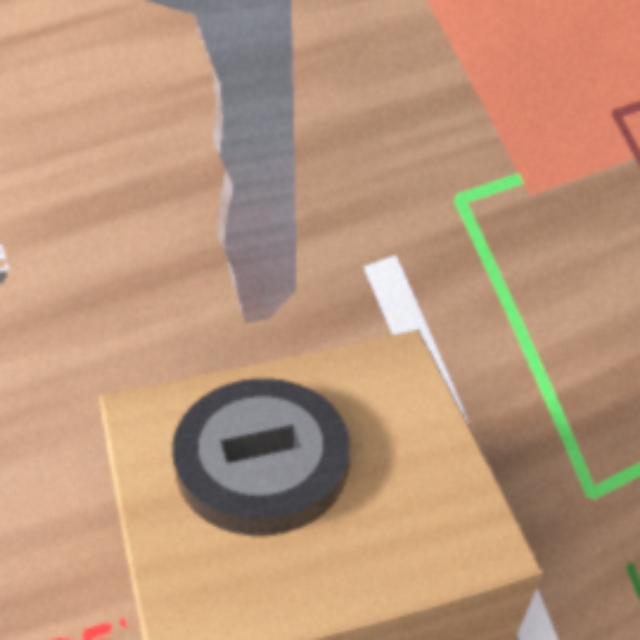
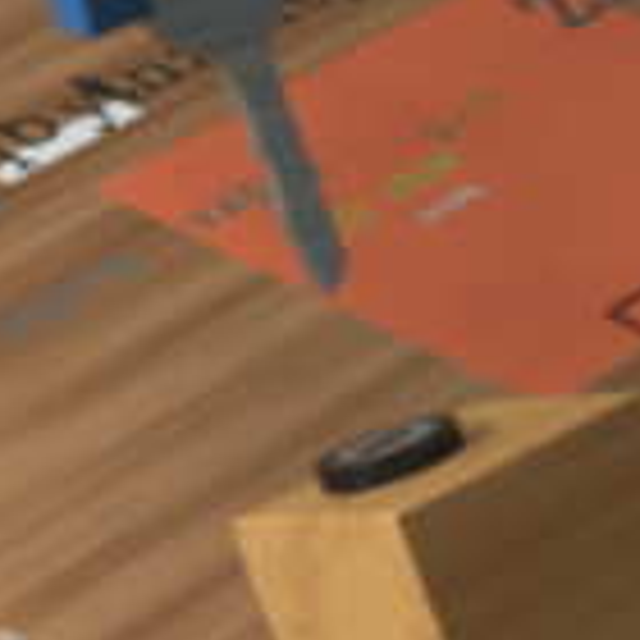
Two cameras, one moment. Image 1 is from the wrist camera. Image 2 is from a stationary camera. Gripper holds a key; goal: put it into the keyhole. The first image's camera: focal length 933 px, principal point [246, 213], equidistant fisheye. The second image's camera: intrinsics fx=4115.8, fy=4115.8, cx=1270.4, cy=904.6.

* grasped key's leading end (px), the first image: [253, 311]
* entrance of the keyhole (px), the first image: [260, 444]
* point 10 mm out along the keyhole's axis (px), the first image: [257, 385]
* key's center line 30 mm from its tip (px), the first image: [237, 24]
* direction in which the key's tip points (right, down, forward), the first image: [0.04, 0.78, 0.62]
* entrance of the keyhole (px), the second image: [385, 442]
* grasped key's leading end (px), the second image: [327, 291]
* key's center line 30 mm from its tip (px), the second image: [241, 66]
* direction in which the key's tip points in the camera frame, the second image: [0.28, 0.89, 0.35]
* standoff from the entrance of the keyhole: 21 mm
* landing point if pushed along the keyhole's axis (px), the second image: [385, 442]
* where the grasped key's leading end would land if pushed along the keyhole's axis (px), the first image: [261, 444]
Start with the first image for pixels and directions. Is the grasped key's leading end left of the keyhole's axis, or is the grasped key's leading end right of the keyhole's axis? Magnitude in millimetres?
0 mm
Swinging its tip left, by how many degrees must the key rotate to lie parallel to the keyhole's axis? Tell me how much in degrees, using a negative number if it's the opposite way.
0
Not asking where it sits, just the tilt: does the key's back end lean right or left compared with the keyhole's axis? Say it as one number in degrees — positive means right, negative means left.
0
